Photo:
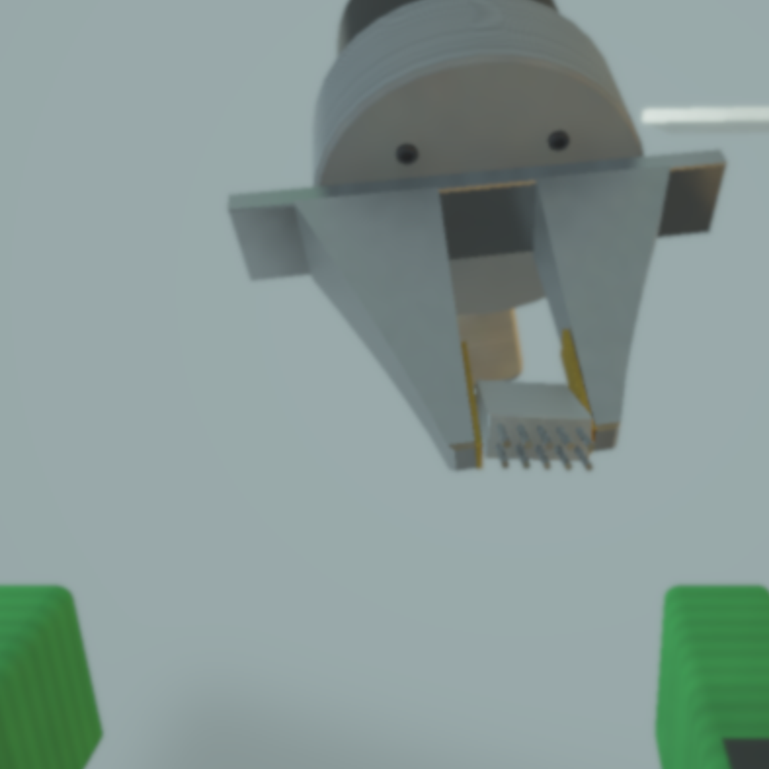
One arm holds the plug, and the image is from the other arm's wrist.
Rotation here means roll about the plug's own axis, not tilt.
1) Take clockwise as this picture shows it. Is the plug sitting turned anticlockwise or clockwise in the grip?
Clockwise

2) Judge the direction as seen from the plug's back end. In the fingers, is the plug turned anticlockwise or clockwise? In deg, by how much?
10 degrees anticlockwise
